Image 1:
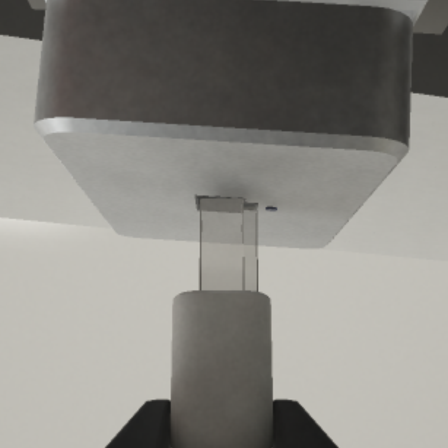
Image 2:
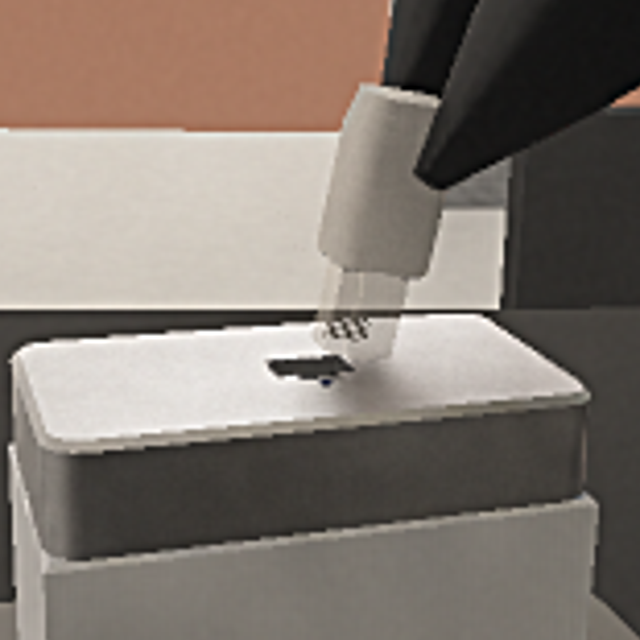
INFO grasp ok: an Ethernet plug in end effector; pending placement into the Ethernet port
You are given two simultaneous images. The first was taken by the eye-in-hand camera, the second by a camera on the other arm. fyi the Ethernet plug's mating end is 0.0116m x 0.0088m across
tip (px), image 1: (221, 211)
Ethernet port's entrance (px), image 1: (220, 204)
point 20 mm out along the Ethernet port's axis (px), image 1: (212, 324)
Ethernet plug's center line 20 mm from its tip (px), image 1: (221, 335)
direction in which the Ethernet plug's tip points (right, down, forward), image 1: [0.00, -0.94, 0.33]
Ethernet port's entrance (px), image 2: (309, 365)
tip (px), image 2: (350, 349)
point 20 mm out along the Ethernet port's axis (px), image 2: (311, 245)
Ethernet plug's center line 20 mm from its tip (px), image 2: (377, 232)
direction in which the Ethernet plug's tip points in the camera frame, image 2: [-0.21, 0.93, 0.31]
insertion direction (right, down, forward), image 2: [-0.03, 0.95, 0.31]
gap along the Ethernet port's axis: 2 mm
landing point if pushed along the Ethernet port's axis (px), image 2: (350, 363)
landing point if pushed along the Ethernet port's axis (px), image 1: (222, 196)
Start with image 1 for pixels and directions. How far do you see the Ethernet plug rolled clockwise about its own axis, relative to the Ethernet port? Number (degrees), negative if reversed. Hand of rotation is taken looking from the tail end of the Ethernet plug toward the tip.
0
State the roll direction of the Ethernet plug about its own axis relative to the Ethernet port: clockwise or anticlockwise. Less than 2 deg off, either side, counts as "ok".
ok
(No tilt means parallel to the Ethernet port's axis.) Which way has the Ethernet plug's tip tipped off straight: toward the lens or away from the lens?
Away from the lens, by 10°.
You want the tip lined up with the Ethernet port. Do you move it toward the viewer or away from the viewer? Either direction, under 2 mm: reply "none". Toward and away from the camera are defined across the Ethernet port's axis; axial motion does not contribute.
away
